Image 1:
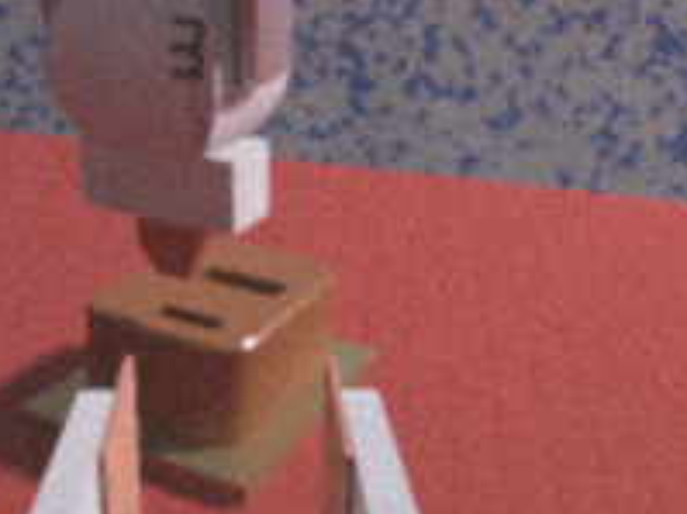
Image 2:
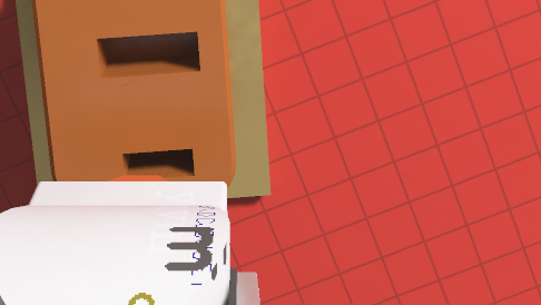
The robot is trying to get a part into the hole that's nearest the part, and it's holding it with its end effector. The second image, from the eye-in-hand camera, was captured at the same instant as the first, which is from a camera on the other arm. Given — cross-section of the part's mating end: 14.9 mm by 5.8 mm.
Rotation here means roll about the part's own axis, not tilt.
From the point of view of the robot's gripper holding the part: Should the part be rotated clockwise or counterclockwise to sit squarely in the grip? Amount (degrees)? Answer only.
0°
